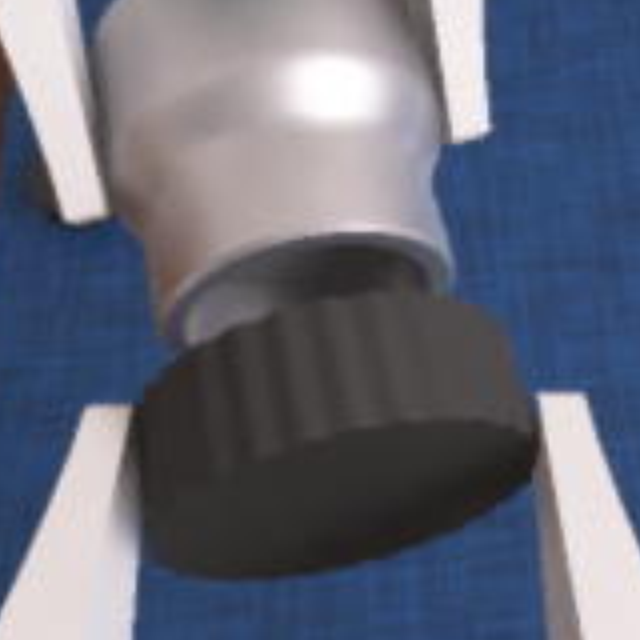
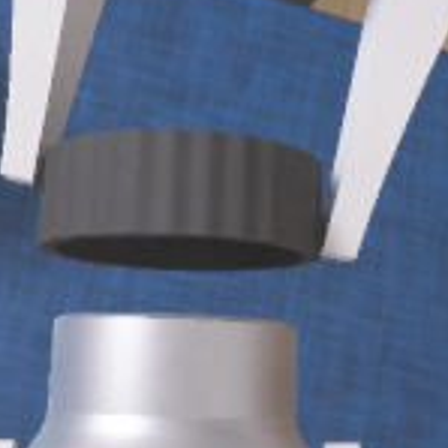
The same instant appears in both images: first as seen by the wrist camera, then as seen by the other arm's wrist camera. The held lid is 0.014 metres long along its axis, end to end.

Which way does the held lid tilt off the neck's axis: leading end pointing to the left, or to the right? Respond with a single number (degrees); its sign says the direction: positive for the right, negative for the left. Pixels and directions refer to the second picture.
0
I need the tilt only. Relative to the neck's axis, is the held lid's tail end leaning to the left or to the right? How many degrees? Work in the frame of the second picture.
0°
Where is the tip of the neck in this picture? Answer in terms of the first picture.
[310, 311]
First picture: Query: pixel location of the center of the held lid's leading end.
[325, 387]
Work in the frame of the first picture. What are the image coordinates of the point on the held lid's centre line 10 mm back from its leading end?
[343, 473]
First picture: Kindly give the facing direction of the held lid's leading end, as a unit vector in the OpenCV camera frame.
[-0.23, -0.77, 0.59]
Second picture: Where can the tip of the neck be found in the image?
[176, 321]
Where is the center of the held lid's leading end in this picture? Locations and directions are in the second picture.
[180, 254]
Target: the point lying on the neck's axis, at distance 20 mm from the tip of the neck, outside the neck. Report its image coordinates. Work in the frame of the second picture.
[181, 188]
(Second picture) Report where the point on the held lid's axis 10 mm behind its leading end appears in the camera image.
[182, 189]
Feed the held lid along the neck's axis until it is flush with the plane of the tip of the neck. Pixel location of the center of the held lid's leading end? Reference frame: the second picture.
[177, 321]
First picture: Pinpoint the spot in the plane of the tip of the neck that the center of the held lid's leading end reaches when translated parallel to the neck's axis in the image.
[308, 310]
